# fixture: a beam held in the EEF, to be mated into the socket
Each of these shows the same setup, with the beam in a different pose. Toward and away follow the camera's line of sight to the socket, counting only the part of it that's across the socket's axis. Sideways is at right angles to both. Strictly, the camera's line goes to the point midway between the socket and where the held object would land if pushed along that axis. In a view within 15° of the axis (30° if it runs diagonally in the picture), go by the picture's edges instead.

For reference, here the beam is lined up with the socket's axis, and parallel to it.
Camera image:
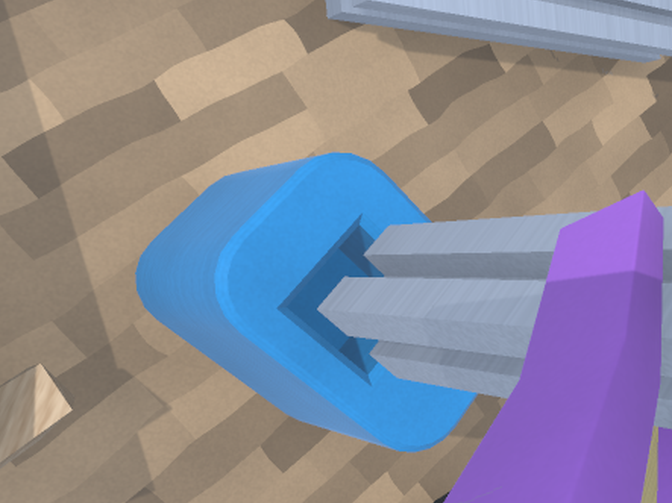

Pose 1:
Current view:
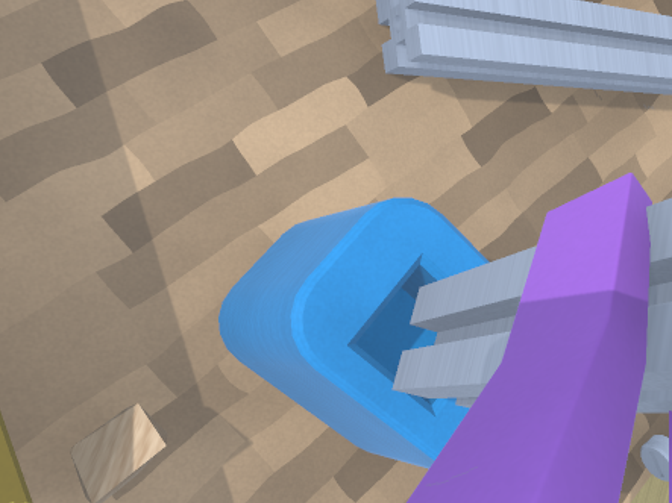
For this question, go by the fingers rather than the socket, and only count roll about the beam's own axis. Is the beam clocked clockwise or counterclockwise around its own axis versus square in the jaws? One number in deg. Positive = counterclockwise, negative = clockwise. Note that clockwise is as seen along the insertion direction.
23
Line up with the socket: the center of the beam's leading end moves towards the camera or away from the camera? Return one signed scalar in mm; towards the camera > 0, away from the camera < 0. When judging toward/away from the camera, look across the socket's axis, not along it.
0.4
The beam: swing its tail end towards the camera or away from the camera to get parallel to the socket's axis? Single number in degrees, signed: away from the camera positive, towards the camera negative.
7
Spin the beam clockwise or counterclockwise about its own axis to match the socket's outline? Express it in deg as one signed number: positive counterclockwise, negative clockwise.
-23
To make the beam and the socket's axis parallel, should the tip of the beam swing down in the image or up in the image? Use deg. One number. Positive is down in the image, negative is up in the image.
-5
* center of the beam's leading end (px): (455, 351)

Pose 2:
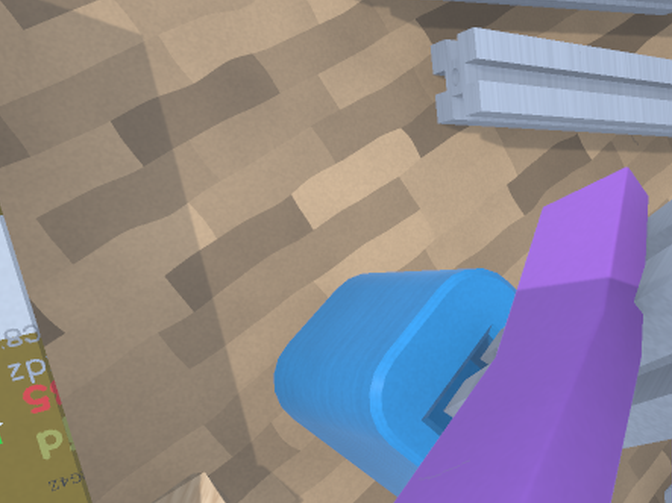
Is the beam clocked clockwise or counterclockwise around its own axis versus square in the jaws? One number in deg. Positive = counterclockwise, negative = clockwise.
0
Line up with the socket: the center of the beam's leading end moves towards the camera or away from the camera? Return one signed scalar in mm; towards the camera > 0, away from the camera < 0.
0.5
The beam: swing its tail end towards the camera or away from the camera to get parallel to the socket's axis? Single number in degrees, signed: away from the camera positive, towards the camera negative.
21
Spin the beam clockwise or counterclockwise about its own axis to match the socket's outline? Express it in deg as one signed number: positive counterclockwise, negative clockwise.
-1
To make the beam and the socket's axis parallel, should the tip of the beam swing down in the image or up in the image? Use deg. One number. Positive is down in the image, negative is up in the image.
-10
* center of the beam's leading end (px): (513, 397)

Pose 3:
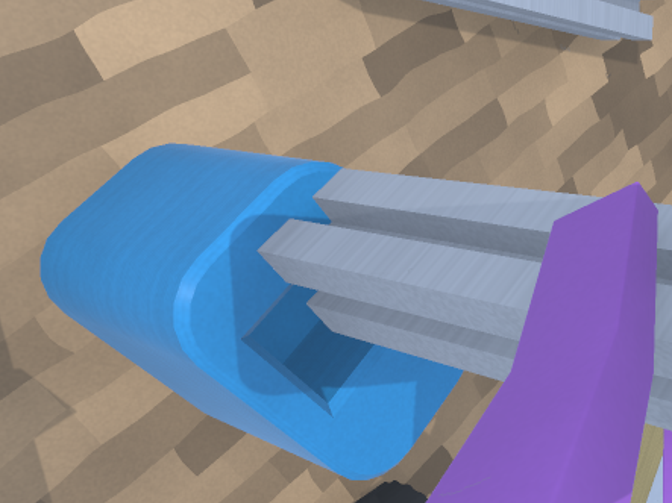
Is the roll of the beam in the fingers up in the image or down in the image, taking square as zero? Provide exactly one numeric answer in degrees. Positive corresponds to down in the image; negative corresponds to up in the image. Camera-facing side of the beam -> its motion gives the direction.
-3
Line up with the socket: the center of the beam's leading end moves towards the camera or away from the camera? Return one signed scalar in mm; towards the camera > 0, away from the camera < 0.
-4.5
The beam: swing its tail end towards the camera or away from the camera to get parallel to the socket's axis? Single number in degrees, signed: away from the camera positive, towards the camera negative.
1
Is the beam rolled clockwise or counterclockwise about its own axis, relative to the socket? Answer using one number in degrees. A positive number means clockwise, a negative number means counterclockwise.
3
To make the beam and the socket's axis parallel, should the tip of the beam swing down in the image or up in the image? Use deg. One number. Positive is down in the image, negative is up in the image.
-1
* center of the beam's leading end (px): (336, 250)

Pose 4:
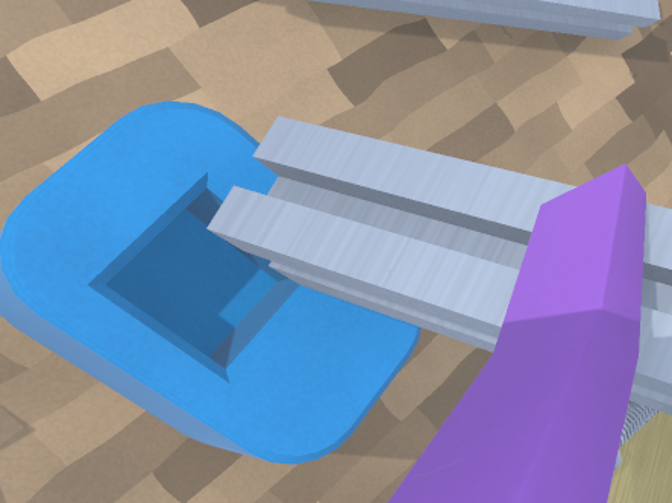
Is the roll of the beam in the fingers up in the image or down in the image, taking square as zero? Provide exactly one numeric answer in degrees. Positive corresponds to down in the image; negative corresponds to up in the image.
14
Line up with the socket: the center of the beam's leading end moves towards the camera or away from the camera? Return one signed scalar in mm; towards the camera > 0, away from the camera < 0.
12.4
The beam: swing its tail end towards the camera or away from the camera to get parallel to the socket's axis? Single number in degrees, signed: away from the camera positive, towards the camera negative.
-14
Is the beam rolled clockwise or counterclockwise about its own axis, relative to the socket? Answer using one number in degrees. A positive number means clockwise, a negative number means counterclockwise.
-14
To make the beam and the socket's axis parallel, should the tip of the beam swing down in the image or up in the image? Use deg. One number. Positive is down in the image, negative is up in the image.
27
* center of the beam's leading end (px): (289, 204)

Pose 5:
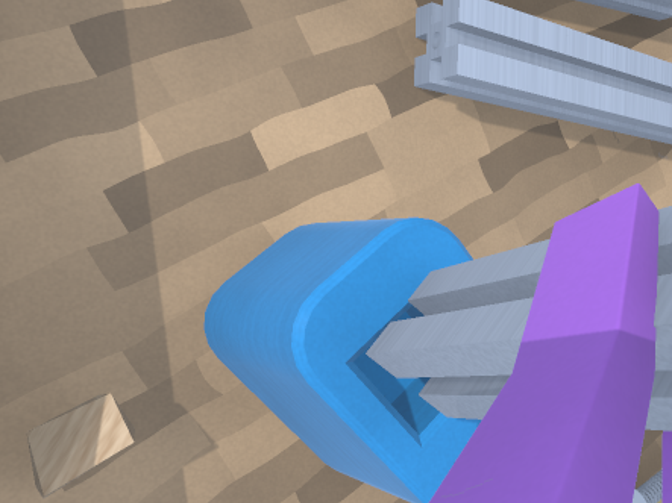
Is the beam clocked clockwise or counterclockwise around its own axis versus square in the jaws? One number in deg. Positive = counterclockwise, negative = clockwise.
0
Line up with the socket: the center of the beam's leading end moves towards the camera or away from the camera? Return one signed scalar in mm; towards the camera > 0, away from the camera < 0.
-1.4
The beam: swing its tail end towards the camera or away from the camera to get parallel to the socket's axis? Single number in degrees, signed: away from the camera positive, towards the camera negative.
8
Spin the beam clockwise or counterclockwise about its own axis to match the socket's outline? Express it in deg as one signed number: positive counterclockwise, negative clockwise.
-8
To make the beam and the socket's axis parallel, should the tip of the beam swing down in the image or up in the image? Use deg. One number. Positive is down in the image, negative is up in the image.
-6
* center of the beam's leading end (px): (438, 344)

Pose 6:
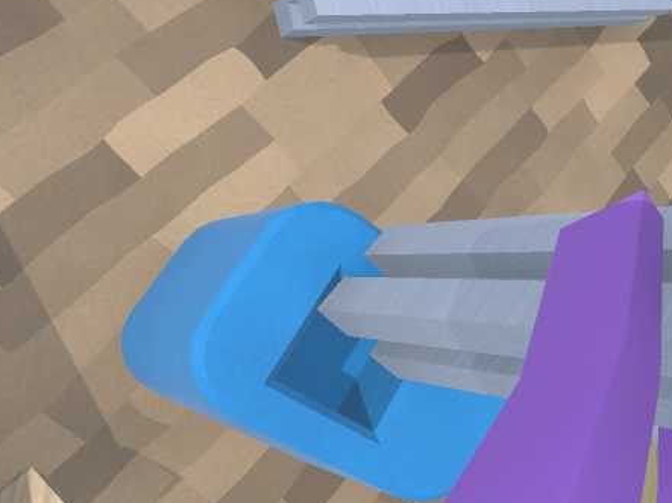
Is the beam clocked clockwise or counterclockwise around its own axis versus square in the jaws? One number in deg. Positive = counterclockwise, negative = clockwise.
0
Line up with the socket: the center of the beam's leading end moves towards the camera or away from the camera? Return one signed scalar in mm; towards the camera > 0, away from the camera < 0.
4.6
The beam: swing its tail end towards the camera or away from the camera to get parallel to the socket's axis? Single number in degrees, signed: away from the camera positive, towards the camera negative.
-2
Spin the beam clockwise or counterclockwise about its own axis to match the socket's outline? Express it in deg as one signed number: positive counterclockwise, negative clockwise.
8
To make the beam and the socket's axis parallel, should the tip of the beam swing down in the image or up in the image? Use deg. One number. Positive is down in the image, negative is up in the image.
1
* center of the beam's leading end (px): (392, 302)

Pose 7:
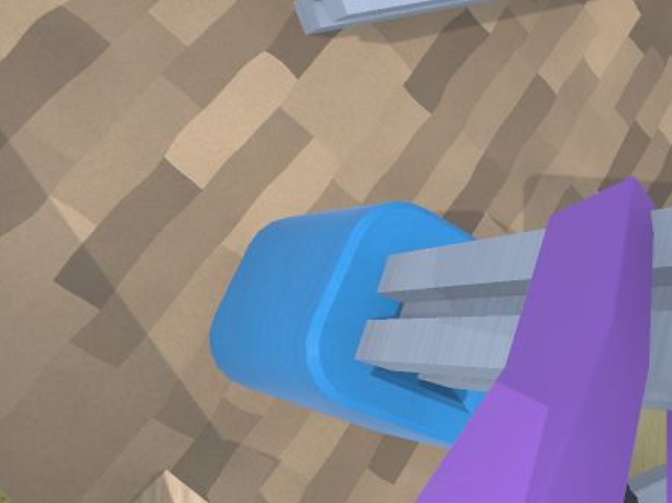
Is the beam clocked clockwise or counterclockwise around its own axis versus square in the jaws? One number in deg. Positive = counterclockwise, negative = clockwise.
21
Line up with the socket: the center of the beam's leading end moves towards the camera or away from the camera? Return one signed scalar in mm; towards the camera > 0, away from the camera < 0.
-6.7
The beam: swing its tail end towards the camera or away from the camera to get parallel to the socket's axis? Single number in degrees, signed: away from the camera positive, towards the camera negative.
6
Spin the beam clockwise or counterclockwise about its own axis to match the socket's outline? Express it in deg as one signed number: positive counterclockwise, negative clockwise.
-5
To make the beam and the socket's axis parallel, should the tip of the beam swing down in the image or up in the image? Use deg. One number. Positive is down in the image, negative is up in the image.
-2
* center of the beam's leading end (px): (420, 323)
